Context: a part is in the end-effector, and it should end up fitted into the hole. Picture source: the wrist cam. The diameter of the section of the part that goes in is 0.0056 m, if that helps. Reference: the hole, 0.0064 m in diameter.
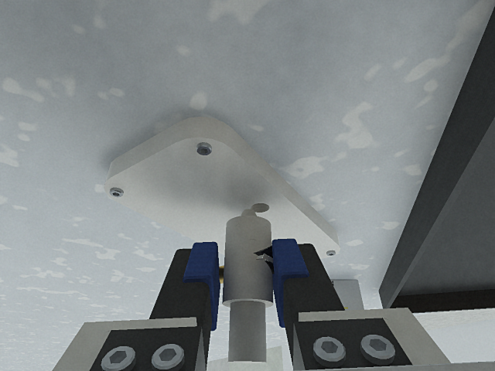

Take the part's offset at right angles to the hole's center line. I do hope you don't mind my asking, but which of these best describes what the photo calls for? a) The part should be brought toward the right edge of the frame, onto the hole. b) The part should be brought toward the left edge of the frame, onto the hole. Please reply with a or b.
a

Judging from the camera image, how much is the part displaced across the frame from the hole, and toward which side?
4 mm toward the left

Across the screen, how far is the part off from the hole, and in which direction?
4 mm to the left

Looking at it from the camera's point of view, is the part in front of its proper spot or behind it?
front

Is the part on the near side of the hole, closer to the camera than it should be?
Yes

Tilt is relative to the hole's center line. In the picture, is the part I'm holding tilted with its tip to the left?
No

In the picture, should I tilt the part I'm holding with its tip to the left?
Yes

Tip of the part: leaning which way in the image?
Right

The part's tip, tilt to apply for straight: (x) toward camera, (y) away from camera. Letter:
y
